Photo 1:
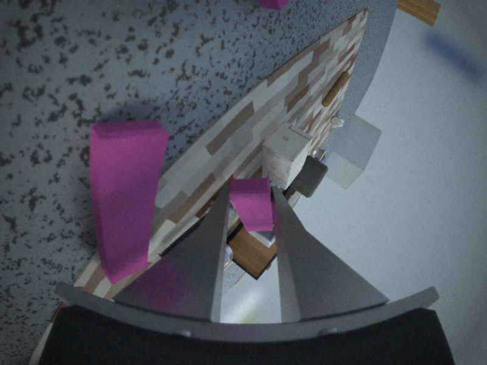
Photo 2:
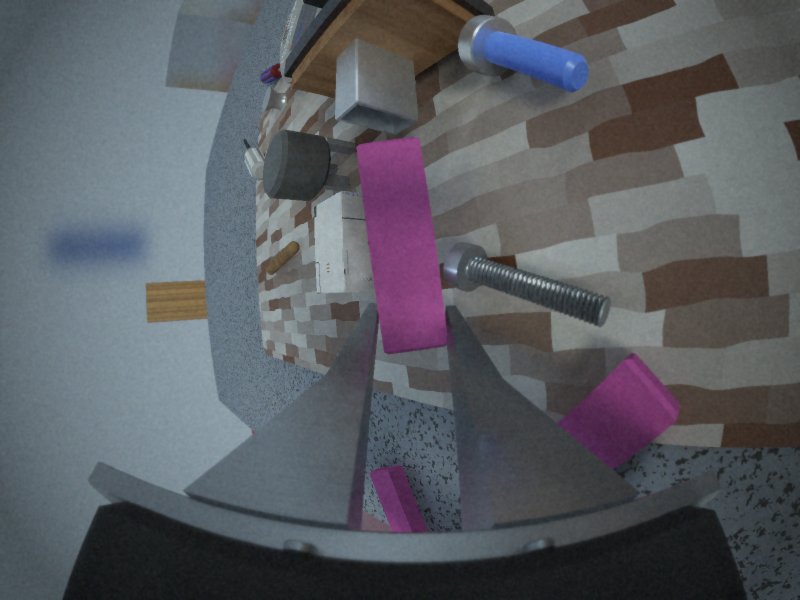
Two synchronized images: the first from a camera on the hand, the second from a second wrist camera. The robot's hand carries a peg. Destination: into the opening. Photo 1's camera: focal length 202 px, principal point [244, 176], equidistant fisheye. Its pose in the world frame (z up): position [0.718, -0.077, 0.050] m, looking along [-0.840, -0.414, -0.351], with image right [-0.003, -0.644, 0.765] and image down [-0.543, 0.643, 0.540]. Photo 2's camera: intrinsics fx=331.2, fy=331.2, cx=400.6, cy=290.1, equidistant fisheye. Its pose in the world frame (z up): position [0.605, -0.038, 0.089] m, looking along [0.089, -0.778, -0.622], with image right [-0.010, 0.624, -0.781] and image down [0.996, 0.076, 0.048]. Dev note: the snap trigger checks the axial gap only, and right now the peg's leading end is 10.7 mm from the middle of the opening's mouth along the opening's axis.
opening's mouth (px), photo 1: [263, 227]
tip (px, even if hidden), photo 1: [259, 226]
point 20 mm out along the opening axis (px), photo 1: [264, 221]
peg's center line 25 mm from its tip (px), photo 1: [257, 215]
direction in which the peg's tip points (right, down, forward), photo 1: [0.15, 0.52, 0.84]
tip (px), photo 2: [387, 143]
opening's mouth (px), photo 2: [377, 119]
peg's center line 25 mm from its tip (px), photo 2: [397, 214]
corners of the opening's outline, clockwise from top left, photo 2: [340, 119], [357, 104], [413, 121], [394, 133]
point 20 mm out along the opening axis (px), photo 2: [379, 171]
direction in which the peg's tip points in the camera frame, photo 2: [-0.14, -0.99, -0.06]
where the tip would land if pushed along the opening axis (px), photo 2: [386, 116]
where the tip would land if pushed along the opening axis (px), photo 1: [259, 229]

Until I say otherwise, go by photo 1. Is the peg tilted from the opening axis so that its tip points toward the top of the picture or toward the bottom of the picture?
down

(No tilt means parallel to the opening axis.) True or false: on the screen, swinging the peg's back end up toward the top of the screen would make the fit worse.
True

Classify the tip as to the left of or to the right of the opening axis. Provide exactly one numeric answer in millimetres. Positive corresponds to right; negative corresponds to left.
-3

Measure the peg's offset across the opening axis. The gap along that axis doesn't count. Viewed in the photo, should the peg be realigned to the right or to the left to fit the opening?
Right

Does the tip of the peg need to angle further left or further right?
Further left

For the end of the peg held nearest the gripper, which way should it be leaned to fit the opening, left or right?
right

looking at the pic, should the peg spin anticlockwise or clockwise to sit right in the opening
clockwise

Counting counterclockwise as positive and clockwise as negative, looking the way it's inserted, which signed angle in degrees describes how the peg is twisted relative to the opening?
39°

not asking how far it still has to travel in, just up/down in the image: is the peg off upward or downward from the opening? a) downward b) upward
a

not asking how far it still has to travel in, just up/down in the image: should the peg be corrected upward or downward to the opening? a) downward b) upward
b

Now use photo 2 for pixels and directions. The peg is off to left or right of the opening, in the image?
Right
